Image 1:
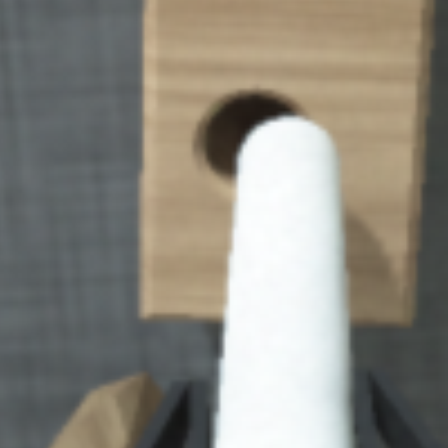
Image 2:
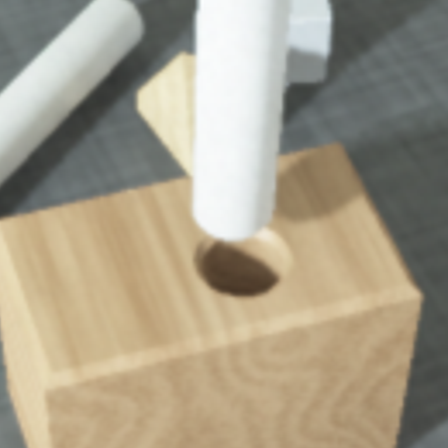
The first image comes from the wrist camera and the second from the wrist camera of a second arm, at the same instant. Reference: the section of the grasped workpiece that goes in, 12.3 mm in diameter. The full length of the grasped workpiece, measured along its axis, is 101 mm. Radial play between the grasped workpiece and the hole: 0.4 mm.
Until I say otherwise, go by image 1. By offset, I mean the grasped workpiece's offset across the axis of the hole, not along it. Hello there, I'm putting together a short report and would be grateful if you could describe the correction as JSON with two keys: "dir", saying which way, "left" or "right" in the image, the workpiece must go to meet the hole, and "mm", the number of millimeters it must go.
{"dir": "left", "mm": 4.1}

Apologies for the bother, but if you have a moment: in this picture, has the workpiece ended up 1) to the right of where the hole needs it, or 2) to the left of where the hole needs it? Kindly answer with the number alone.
1

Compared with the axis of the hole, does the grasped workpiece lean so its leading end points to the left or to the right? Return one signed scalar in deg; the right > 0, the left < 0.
2

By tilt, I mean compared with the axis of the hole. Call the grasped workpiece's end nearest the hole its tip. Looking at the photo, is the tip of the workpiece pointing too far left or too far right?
It's pointing too far right.
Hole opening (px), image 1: (255, 147)
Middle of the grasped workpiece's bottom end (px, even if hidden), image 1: (289, 163)
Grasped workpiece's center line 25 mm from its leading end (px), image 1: (288, 240)
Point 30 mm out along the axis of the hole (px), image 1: (259, 237)
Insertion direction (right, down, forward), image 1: [-0.02, -0.35, 0.94]
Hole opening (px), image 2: (243, 260)
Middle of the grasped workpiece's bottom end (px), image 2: (233, 212)
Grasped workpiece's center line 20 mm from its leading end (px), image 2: (238, 119)
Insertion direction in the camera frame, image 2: [-0.02, 0.58, 0.82]
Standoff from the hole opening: 6.7 mm
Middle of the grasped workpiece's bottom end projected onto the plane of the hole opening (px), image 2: (232, 242)
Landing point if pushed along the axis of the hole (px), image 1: (288, 145)
